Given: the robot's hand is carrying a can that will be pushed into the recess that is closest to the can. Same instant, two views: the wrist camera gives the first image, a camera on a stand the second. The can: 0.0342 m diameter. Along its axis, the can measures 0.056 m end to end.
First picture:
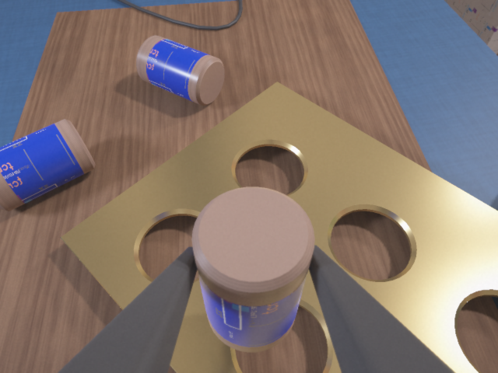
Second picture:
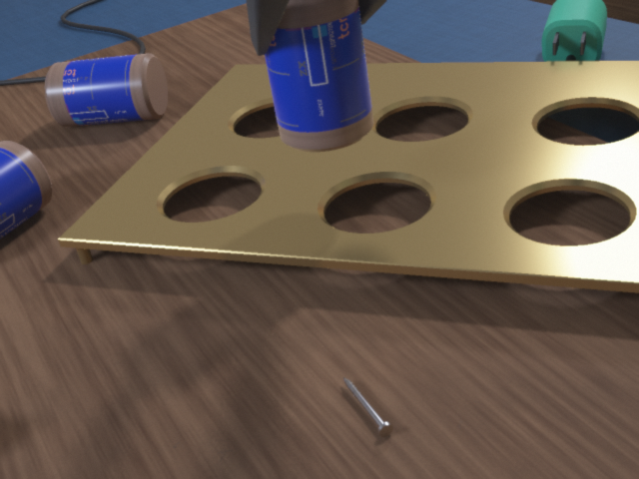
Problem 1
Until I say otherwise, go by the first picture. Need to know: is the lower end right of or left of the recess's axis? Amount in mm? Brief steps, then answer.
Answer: Lower end at [251, 307], recess at [281, 344]
Gap along the axis ≈ 30.7 mm
Pushed straight in, it lands at [251, 331]
Its miss has a component of 30.6 px left
Scale that way ≈ 2.25 px/mm
Offset = 30.6 / 2.25 = 13.6 mm
Answer: left, 13.6 mm
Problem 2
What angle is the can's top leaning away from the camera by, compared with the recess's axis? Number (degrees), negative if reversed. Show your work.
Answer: Lower end at [251, 307]
50 mm back along its center line: [253, 242]
If it were straight, that would be at [249, 248]
The difference has a component of 6.7 px away from the camera
At about 3.13 px/mm, that's 6.7 / 3.13 = 2.1 mm
Its top leans asin(2.1 / 50) = 2° that way, so its lower end points toward the camera
Answer: 2
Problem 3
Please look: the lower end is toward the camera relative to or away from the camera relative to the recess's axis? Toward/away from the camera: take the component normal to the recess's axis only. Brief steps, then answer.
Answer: The first picture: lower end at [251, 307], recess at [281, 344]
The second picture: lower end at [327, 133], recess at [376, 200]
Let g be the gap along the axis, d the offset away from the first picture's camera, and s the offset to the right in the first picture
s ≈ -13.6 mm
In the first picture it looks 9.9 mm out along the axis: 0.25 g + 0.96 d + 0.14 s = 9.9
In the second picture it looks 26.5 mm out along the axis: 0.86 g + 0.48 d + 0.15 s = 26.5
Solving: g = 30.8 mm, d = 4.3 mm
Answer: away
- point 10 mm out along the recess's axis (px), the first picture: [282, 337]
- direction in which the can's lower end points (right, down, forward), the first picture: [-0.01, 0.62, 0.78]
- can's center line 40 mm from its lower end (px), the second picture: [310, 26]
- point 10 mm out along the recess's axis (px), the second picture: [373, 178]
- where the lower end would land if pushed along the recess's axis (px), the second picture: [339, 205]
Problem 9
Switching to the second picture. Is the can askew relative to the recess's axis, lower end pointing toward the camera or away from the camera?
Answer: toward
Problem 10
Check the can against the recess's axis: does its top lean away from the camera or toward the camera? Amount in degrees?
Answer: away, 3°
